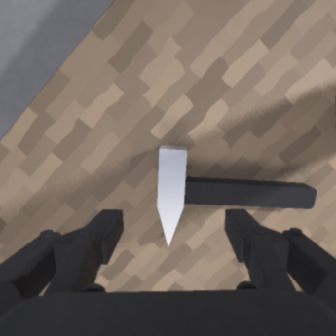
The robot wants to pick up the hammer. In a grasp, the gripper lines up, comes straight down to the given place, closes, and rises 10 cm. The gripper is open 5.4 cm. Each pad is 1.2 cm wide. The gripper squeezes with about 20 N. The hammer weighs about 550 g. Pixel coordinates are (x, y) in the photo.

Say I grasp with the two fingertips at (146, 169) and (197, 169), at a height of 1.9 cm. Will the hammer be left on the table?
No.
